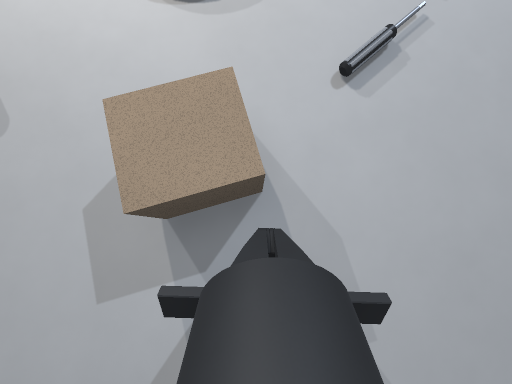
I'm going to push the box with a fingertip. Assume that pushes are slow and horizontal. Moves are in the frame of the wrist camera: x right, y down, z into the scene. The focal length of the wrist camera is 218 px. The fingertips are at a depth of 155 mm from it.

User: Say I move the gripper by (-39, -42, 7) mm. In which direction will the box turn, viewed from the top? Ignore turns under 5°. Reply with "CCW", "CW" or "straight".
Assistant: straight
